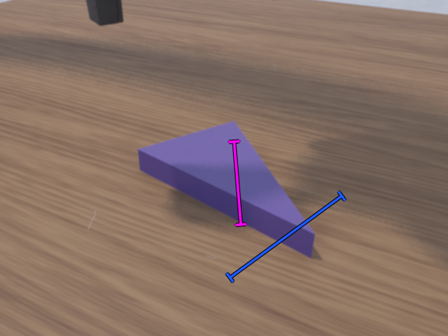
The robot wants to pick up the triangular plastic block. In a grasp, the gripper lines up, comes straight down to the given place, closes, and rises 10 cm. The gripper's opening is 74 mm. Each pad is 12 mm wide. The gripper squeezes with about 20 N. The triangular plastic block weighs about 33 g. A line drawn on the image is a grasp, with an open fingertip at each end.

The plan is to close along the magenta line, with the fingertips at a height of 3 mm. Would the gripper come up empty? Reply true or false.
true
